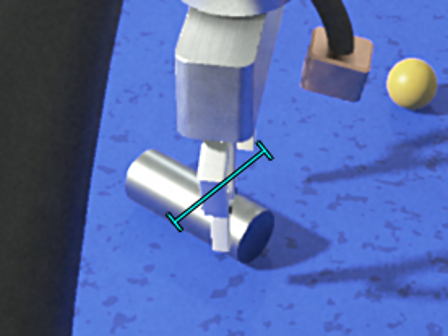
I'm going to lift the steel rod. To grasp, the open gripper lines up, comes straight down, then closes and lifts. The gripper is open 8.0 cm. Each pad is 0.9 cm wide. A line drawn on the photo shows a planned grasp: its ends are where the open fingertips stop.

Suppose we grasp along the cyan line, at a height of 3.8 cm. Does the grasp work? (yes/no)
no
